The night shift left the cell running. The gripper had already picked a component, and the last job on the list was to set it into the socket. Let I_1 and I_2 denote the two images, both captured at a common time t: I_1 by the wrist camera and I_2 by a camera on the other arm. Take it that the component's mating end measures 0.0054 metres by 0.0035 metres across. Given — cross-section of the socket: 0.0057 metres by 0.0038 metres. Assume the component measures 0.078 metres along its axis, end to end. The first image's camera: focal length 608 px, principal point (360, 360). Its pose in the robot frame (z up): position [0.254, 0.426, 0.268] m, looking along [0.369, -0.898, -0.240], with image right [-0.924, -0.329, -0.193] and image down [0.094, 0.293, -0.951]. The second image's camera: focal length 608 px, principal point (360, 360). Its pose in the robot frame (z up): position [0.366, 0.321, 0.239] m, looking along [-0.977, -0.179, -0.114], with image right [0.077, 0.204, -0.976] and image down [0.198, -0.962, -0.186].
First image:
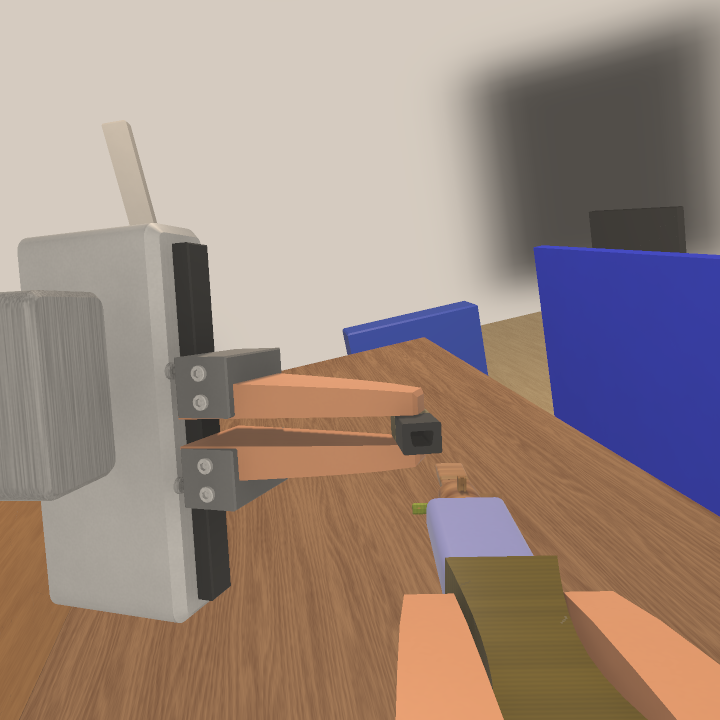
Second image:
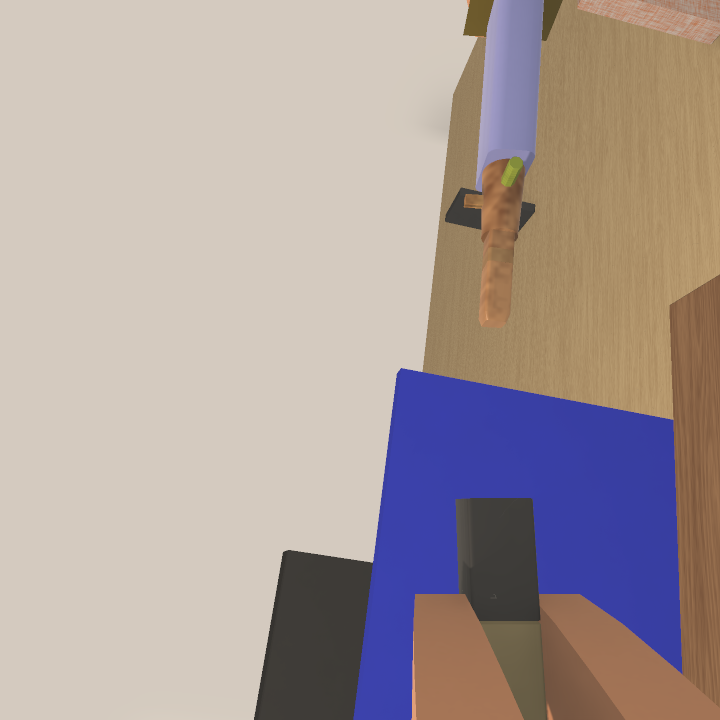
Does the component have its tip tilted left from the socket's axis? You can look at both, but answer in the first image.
no

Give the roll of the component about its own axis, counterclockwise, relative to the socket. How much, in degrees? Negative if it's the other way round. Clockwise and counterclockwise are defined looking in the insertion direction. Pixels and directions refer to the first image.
-1

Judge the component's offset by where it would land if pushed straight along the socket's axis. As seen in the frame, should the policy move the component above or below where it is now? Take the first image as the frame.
Above
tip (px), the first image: (448, 469)
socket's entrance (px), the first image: (422, 438)
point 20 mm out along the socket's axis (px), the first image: (438, 458)
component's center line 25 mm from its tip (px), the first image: (468, 523)
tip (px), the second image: (493, 324)
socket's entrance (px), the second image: (491, 498)
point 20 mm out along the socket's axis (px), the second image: (484, 343)
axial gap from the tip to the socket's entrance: 23 mm
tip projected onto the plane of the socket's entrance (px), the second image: (503, 498)
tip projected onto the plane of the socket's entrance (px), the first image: (427, 445)

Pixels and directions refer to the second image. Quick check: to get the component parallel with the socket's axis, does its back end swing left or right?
left

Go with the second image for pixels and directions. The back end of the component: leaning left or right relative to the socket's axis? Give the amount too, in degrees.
right, 6 deg
